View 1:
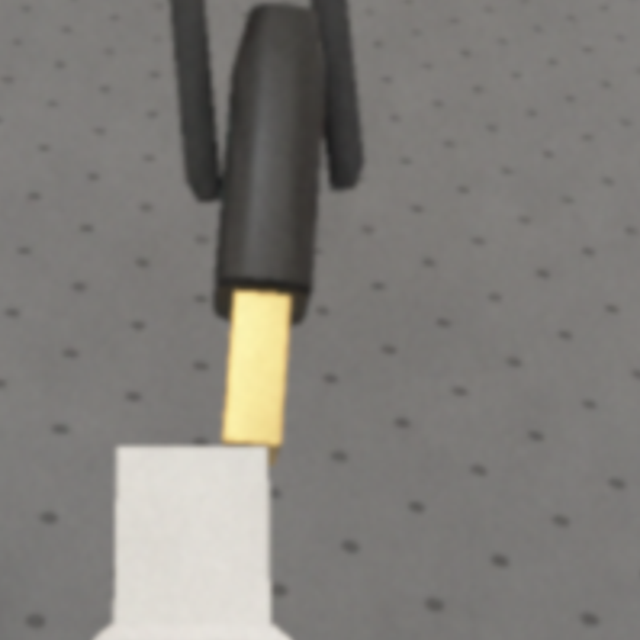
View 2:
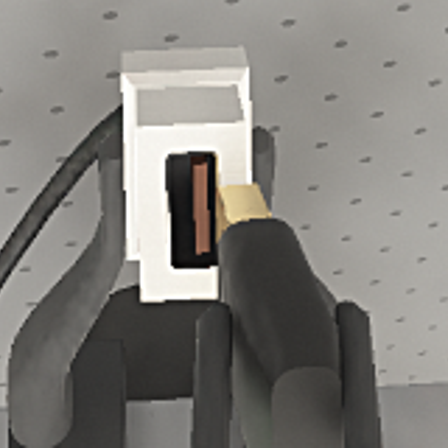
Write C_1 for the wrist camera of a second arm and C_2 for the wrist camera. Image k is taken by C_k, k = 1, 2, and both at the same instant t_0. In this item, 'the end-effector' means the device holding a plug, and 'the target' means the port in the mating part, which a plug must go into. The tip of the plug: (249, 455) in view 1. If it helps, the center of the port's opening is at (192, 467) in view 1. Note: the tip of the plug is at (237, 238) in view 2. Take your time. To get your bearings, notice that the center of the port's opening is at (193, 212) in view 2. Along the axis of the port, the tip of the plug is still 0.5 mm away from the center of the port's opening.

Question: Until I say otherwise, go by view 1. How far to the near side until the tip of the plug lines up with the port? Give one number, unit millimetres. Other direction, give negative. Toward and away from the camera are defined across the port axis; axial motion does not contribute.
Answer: -2.8
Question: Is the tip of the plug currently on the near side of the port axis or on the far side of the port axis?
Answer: Near side
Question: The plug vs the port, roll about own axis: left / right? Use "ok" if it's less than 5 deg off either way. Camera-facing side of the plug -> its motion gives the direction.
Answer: ok
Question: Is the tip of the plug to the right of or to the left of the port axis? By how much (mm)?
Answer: 4.6 mm right
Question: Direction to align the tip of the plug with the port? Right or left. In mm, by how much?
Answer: 4.6 mm left
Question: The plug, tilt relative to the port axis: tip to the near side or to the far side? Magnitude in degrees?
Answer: 2.1 deg to the far side
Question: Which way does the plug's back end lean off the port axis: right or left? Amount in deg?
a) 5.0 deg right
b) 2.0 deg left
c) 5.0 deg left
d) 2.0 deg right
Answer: a
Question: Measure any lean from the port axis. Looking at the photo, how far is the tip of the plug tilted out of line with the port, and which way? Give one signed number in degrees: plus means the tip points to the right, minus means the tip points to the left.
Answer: -5.0°
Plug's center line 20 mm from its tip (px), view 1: (267, 212)
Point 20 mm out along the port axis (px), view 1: (192, 230)
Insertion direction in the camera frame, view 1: [-0.01, 0.92, -0.38]
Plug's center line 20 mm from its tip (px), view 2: (271, 332)
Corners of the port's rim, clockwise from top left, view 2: (168, 156), (215, 153), (217, 267), (171, 269)
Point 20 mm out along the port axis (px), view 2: (202, 295)
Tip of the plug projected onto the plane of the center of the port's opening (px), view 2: (237, 236)
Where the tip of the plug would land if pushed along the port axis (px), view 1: (249, 462)
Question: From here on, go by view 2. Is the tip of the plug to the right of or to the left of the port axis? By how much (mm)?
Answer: 4.2 mm right
